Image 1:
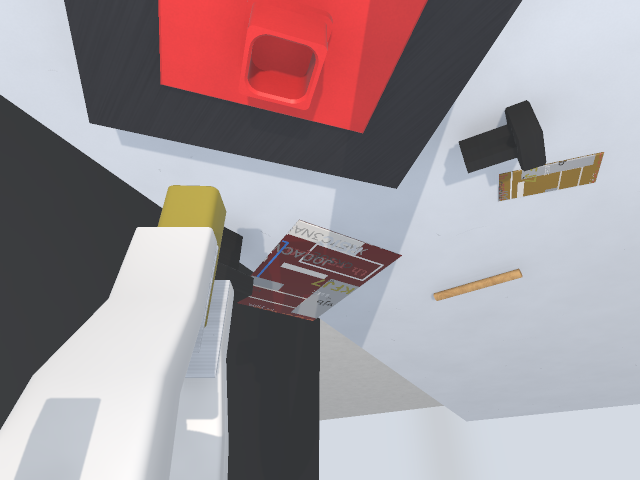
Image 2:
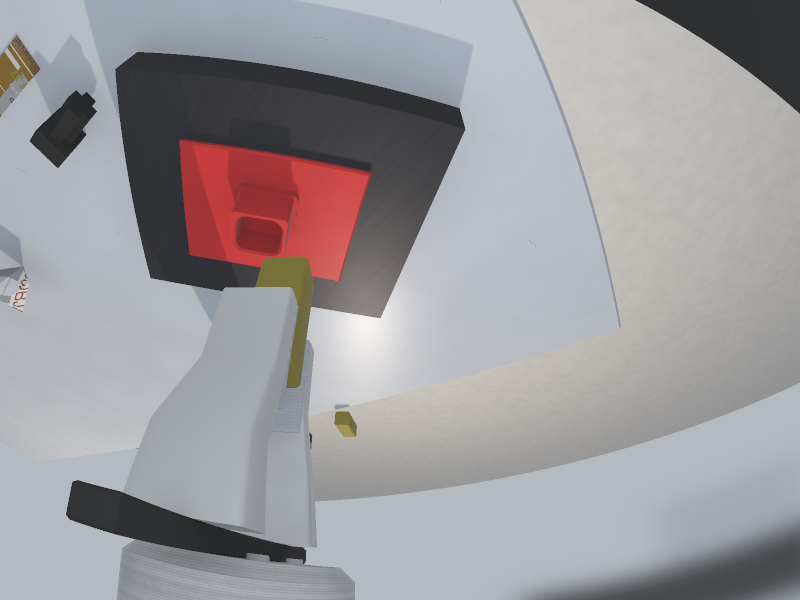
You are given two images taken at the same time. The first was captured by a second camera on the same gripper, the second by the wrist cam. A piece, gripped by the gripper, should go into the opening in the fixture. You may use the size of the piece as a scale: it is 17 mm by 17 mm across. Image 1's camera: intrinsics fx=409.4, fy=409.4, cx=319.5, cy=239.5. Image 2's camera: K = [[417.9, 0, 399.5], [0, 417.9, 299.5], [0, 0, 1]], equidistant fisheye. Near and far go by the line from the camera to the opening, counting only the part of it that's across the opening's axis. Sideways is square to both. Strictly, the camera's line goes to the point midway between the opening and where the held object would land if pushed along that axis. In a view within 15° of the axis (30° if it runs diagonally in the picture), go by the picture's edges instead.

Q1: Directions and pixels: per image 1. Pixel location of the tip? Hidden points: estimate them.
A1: [198, 199]

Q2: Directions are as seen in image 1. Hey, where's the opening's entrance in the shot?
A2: [280, 71]

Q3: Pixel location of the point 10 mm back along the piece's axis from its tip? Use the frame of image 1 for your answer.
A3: [193, 224]

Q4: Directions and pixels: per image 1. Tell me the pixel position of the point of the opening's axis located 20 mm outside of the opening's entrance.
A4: [277, 106]

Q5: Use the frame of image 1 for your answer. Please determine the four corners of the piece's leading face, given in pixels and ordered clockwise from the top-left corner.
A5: [168, 184], [216, 186], [226, 213], [182, 211]

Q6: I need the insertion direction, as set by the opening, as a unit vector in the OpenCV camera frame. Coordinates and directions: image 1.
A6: [0.01, -0.82, 0.57]

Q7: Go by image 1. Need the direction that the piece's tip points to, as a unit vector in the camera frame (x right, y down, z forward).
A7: [0.03, -0.87, 0.49]

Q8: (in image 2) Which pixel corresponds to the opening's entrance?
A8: [257, 237]

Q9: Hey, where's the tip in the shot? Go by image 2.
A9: [288, 273]

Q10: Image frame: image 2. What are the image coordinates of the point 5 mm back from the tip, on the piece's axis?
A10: [286, 283]

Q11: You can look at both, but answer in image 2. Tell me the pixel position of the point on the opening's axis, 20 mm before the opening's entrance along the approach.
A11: [248, 268]

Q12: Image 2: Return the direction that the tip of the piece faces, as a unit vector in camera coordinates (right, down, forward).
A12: [-0.03, -0.73, 0.68]

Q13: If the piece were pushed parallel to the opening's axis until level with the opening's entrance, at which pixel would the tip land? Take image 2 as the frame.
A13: [306, 199]

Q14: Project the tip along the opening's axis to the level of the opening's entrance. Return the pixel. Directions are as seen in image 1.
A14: [217, 119]

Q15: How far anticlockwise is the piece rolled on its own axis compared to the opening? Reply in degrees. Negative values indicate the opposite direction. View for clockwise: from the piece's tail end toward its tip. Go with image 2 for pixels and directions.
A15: 16

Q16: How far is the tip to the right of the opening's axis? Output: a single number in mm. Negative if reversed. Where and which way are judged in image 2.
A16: 17

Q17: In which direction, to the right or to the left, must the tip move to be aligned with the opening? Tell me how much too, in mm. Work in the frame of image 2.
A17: left, 17 mm

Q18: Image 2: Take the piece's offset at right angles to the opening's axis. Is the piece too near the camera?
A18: Yes
